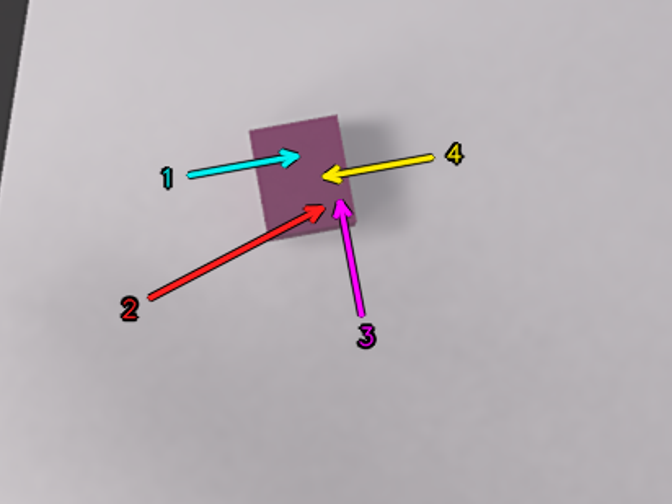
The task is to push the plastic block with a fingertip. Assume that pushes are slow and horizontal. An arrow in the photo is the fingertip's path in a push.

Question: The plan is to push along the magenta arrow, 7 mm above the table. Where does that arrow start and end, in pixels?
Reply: From (361, 314) to (340, 202)

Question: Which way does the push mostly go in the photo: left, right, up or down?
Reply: up

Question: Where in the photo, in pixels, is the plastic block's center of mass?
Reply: (302, 179)

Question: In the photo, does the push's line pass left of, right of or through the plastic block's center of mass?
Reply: Right of it

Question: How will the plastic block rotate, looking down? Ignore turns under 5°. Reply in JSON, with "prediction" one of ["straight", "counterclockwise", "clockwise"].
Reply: {"prediction": "counterclockwise"}
